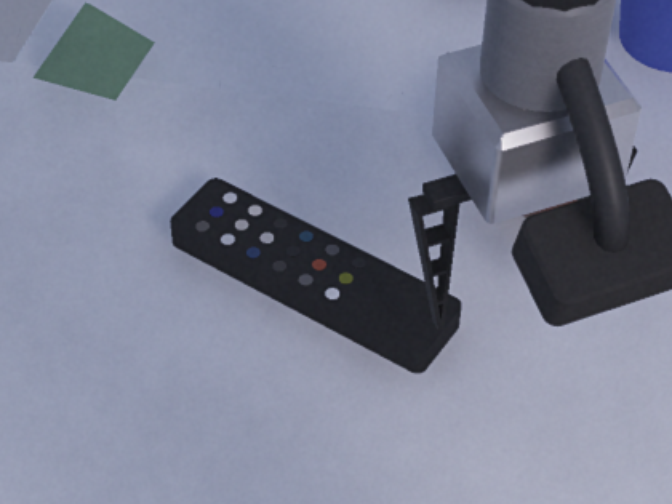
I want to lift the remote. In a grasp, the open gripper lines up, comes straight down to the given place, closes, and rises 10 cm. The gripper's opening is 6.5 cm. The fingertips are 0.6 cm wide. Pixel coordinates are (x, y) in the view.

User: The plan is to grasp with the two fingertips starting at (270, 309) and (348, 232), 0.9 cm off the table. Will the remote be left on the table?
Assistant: No
